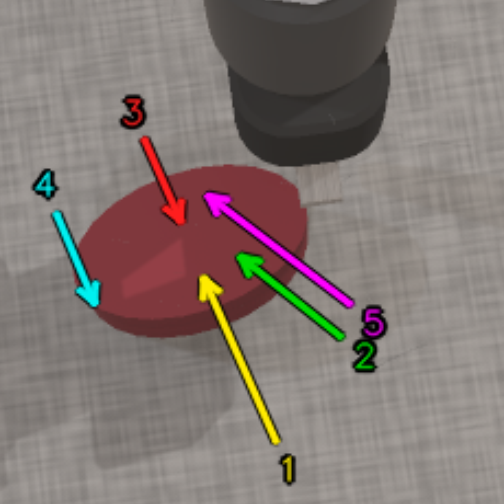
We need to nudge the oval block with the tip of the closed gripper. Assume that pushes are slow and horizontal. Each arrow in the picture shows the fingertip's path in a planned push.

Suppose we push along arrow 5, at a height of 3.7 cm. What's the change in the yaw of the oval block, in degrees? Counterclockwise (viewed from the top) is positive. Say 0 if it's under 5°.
36
